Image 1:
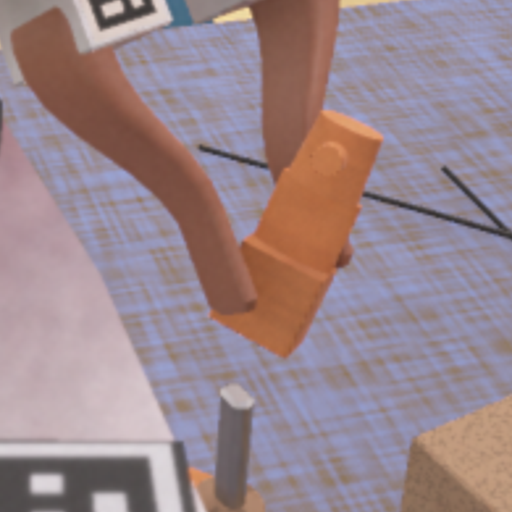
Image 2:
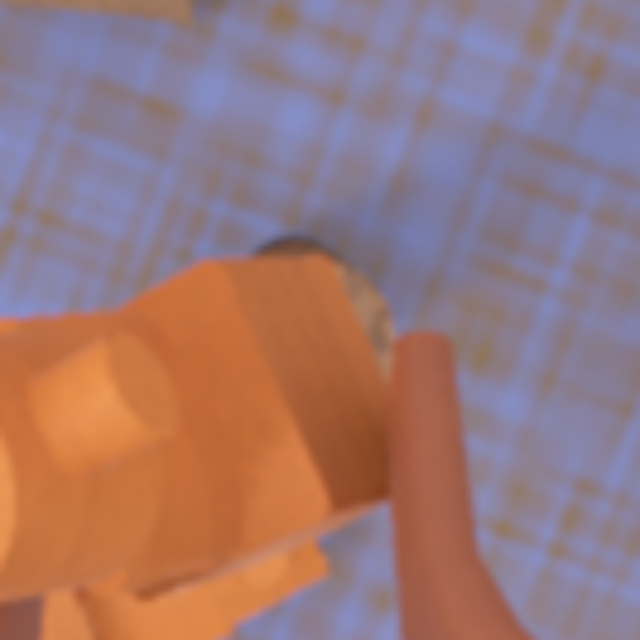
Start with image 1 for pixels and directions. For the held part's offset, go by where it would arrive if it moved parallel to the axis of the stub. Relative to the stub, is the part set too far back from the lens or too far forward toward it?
Too far back from the lens, 2.7 mm.
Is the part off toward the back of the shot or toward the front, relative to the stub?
Toward the back
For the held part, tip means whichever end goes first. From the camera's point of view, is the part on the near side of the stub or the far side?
The far side.
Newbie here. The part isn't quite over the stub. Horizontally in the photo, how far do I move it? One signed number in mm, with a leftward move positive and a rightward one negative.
+2.3 mm
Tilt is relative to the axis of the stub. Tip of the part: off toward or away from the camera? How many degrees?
Toward, 18°
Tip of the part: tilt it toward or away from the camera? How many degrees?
Away, 18°
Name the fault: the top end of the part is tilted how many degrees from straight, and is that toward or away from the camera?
18 degrees away from the camera
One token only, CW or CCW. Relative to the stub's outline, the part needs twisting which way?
CW
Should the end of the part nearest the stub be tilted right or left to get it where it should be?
right
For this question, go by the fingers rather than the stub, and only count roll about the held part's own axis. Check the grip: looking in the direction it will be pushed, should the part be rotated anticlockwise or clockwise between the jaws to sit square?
It should be rotated clockwise between the jaws.
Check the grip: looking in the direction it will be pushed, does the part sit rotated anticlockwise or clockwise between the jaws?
It sits rotated anticlockwise between the jaws.
